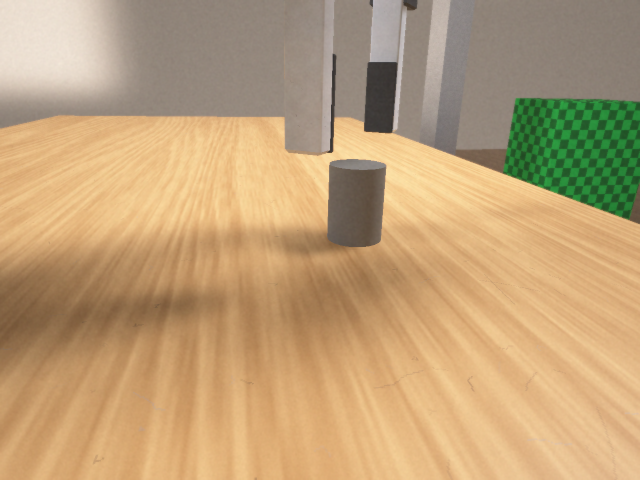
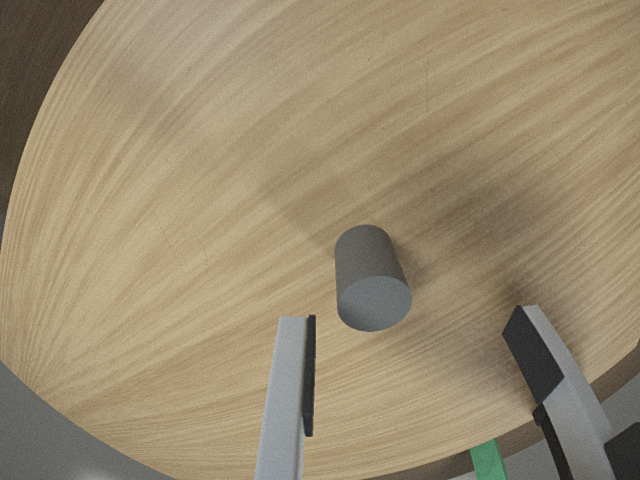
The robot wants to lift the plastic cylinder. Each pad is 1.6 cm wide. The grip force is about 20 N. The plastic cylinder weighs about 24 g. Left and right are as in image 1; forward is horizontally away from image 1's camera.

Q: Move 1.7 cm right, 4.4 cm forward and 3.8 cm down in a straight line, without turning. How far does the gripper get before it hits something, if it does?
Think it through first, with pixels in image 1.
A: Path of the gripper's tip: [351, 140] to [371, 196]
Height above the table: 5.3 cm to 1.6 cm
After 4.9 cm, a finger hits the plastic cylinder at [347, 202].
Answer: About 4.9 cm
